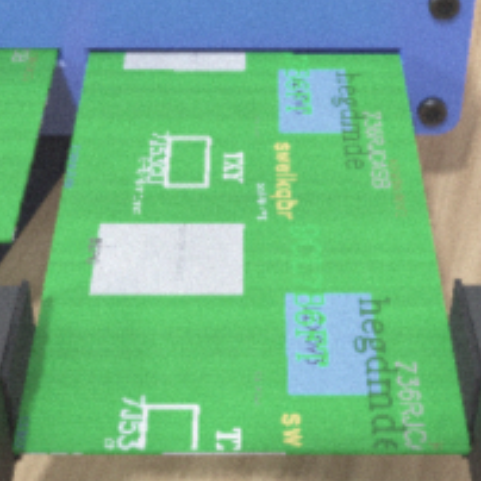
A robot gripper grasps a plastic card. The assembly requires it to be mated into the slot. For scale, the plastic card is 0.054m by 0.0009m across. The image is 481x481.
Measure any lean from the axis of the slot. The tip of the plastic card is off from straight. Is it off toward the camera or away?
toward
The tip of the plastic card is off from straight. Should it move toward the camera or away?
away
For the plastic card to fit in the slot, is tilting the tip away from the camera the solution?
Yes
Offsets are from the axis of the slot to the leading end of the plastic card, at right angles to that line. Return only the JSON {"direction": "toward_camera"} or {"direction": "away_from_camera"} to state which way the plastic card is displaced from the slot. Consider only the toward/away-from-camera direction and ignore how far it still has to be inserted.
{"direction": "toward_camera"}
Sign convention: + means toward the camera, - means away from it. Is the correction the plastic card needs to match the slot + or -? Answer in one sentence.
The correction is -.
